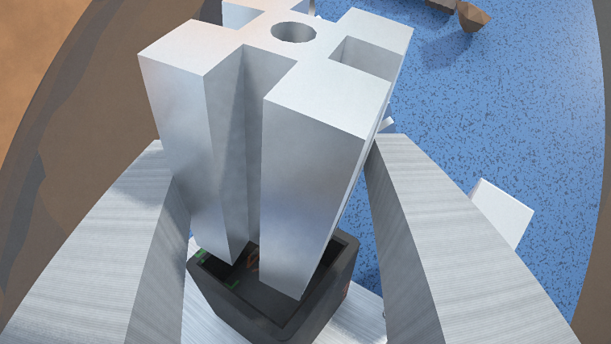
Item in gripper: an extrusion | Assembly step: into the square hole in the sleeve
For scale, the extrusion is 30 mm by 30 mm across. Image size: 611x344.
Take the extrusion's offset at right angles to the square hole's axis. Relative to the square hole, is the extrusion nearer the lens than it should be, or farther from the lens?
Farther
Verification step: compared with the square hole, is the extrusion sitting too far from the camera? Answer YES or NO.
YES
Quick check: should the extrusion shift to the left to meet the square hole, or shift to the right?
It should shift to the left.
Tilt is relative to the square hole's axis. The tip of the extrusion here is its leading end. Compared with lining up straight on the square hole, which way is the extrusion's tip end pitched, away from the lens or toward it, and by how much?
Away from the lens, 9°
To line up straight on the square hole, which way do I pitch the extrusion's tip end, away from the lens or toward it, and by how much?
Toward the lens, 9°
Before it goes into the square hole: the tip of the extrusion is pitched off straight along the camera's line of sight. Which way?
Away from the lens
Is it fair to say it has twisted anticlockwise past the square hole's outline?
Yes
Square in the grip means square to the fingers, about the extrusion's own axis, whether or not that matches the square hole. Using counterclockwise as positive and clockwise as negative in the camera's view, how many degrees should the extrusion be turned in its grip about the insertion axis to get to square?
+29°
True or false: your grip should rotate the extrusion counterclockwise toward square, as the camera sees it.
True
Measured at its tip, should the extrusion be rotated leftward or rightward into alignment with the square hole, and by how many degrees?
Rightward, 6°
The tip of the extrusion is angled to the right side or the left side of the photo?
It is angled to the left side.
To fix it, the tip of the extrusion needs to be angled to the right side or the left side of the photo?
It needs to be angled to the right side.
